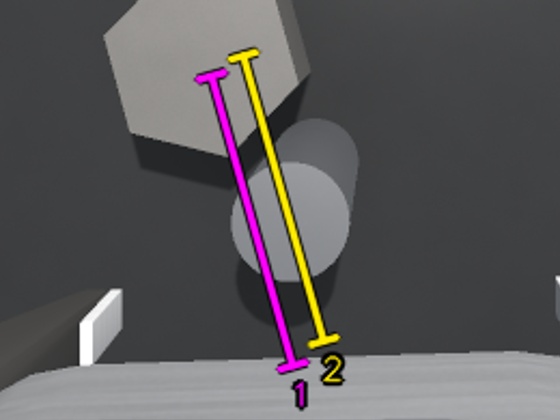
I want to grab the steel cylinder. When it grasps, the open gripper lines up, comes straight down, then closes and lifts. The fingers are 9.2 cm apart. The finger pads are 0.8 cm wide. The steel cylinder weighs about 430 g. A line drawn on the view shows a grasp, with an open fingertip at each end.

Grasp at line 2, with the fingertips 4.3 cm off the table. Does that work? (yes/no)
yes
